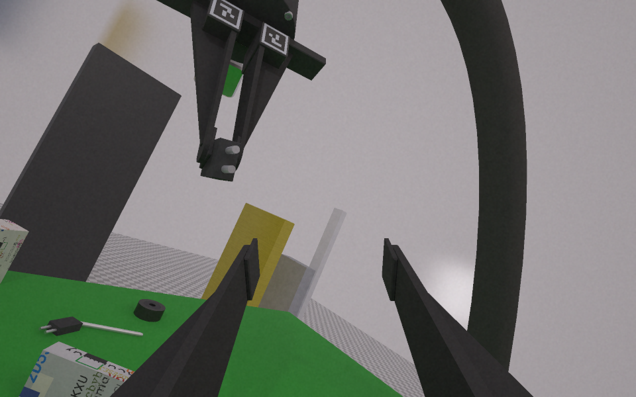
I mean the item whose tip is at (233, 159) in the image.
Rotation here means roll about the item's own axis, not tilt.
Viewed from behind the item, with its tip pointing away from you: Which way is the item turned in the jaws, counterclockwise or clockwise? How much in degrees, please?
4 degrees clockwise
